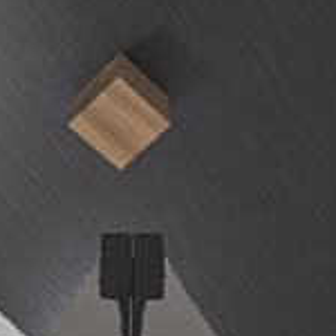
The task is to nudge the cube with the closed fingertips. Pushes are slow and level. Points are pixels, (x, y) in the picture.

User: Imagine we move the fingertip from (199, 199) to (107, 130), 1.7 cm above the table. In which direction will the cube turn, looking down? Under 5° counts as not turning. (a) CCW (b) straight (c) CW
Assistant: c
